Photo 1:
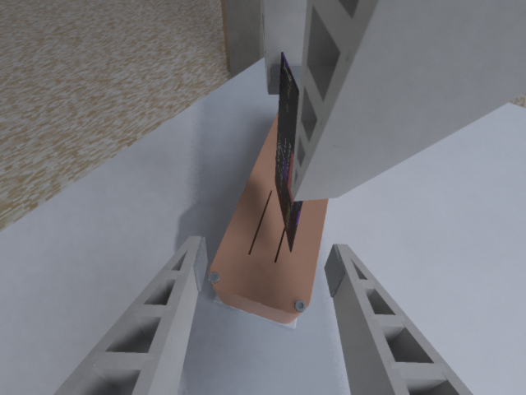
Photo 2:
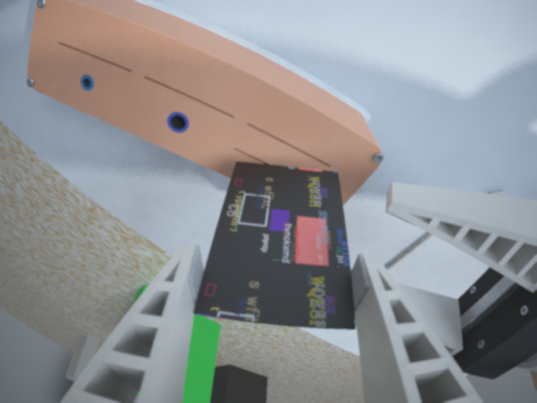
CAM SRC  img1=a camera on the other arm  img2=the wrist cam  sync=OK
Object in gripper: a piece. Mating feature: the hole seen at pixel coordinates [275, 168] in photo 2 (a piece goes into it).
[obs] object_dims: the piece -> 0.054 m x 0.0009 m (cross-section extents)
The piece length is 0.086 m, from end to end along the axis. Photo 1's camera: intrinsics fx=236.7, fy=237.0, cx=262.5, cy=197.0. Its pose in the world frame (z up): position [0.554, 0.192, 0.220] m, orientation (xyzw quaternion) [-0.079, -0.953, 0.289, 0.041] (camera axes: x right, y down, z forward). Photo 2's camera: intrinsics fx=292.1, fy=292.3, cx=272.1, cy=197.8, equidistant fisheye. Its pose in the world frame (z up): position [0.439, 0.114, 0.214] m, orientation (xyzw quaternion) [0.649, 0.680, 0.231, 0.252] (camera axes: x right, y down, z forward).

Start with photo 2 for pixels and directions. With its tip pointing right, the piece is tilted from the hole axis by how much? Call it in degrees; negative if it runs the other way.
2.2

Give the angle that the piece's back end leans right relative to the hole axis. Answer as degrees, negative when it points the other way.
-2.2

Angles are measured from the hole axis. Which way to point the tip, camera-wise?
Away from the camera.

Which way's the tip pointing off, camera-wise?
Toward the camera.

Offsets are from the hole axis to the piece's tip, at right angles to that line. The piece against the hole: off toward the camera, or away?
toward the camera

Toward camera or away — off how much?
12.2 mm toward the camera.

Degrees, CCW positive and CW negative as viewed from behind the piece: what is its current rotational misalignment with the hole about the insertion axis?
24.8°

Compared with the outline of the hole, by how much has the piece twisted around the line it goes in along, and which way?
Anticlockwise, 24.8°.
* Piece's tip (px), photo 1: x=282, y=213
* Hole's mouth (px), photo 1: x=261, y=219
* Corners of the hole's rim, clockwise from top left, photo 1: x=270, y=191, x=272, y=191, x=250, y=253, x=248, y=252
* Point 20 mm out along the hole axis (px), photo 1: x=262, y=204
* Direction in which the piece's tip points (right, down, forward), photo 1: [0.01, 0.58, 0.81]
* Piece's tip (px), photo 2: x=287, y=166
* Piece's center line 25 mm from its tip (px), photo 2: x=285, y=198
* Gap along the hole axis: 16.4 mm
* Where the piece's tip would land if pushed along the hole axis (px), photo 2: x=287, y=150
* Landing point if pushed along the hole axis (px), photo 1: x=279, y=225

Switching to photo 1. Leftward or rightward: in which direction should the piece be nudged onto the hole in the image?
Leftward

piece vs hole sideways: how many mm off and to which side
13.6 mm, right
